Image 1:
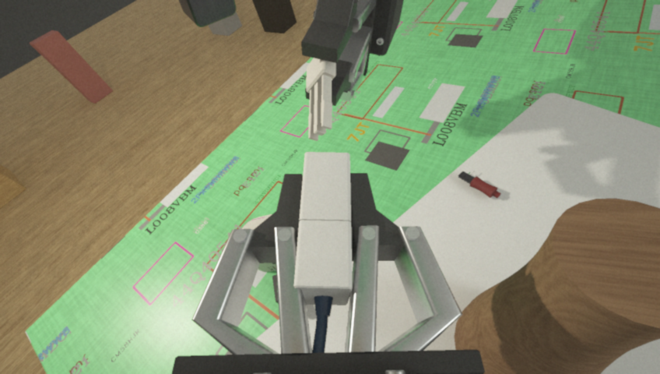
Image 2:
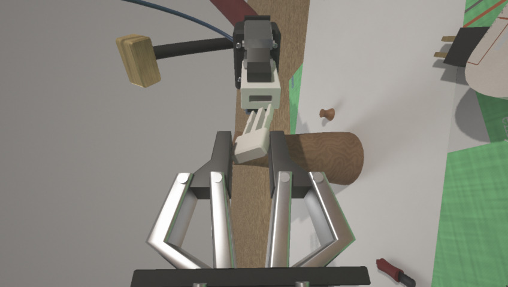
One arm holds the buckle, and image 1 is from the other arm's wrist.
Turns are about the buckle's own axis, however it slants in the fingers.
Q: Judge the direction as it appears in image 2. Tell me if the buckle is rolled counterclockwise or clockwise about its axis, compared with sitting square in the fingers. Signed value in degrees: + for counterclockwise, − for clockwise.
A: 30
